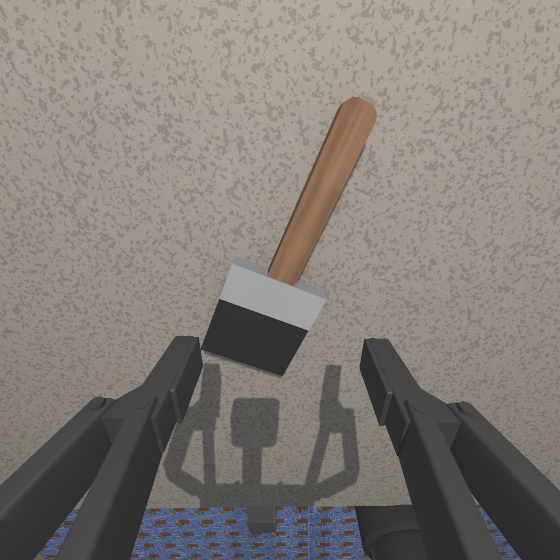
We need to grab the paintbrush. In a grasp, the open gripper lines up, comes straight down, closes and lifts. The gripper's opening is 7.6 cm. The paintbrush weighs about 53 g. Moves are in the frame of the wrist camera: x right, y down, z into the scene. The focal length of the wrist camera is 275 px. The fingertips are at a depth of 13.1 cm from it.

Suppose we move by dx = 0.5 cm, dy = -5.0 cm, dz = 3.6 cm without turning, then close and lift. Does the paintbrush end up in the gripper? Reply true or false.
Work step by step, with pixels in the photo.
Open fingertips: (226, 253) and (351, 254)
Their height above the table: 0.8 cm
Way in: clear.
The fingers overlap it by 0.5 cm from their tips.
Width at the pads: 5.2 cm
Once gripped, the pads press on it head-on.
Weight: about 53 g
Center of mass: (277, 285), 2.1 cm horizontally from the middle of where it's gripped
The pads can hold that.
Answer: true

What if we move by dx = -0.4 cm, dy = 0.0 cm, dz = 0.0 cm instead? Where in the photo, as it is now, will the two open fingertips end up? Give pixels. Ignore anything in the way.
(191, 351) and (351, 353)

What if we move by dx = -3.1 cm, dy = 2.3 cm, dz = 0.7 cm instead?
(143, 393) and (294, 395)

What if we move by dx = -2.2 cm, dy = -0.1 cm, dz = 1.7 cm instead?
(170, 340) and (311, 342)

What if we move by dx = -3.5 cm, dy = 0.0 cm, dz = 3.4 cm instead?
(158, 336) and (285, 338)
